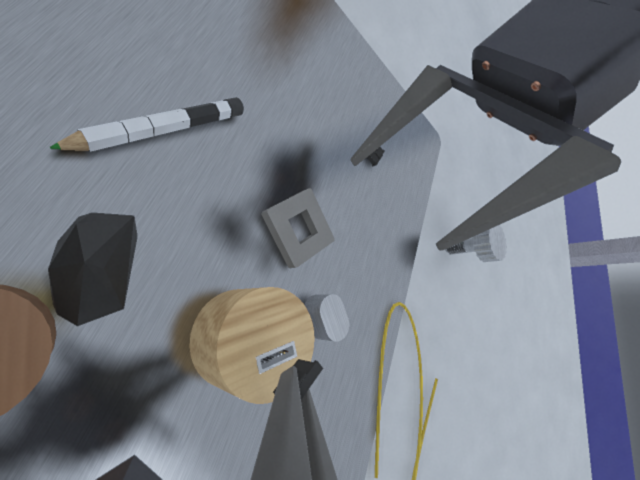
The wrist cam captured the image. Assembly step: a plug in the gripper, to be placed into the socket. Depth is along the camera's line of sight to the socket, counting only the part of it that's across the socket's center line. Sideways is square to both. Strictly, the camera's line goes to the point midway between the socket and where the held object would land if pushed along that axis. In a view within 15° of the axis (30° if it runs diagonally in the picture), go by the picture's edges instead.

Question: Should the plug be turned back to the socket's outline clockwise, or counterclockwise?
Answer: clockwise
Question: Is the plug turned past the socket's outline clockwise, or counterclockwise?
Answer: counterclockwise
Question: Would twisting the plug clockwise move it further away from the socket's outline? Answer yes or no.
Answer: No
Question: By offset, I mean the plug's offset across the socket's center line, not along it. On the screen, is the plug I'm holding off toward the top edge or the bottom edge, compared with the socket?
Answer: bottom
